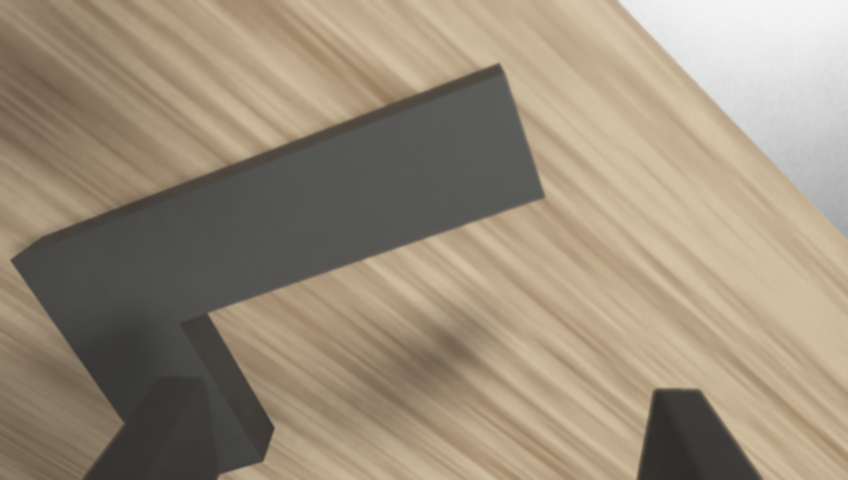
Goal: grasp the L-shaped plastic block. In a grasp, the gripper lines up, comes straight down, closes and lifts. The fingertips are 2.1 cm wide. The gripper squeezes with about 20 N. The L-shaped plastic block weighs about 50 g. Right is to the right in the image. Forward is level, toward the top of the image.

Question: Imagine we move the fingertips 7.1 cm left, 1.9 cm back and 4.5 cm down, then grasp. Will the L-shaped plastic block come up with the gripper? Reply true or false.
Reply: true

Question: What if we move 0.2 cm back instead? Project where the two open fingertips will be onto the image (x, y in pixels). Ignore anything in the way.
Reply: (215, 439) and (641, 450)

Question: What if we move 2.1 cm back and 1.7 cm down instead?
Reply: (251, 455) and (606, 463)

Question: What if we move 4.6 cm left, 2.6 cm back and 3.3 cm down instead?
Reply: (74, 419) and (386, 427)
